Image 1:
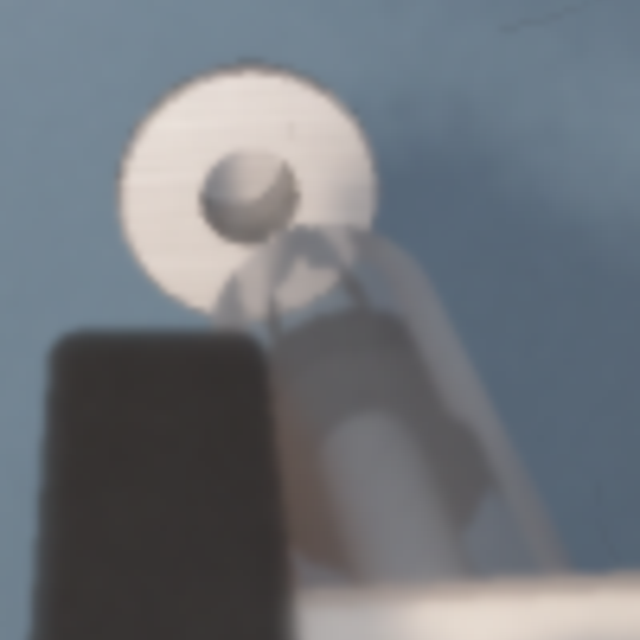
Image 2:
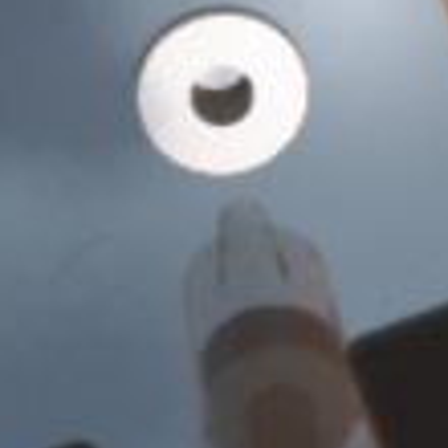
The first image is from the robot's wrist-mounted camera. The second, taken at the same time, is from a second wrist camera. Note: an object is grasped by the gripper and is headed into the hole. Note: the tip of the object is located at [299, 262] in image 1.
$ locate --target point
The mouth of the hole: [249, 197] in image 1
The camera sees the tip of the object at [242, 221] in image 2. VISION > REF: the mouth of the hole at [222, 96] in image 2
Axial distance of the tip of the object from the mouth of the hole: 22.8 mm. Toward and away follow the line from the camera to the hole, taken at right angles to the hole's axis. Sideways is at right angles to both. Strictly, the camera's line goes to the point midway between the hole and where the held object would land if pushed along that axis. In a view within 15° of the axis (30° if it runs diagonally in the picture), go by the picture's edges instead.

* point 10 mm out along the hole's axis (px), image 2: [228, 136]
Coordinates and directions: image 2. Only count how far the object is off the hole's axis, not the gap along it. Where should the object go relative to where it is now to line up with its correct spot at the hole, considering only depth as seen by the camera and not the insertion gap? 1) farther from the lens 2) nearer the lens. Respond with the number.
2
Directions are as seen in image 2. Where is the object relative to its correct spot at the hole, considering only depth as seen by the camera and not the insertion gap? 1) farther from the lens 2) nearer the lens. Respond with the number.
1
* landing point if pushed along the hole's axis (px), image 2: [226, 120]
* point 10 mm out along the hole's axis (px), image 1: [266, 241]
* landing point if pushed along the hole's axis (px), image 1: [256, 160]
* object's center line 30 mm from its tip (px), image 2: [278, 403]
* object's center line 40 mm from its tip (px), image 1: [398, 539]
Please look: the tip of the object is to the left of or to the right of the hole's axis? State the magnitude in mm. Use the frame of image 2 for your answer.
right, 0.1 mm
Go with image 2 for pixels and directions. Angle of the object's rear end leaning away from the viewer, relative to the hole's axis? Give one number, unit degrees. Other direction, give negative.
-0.2
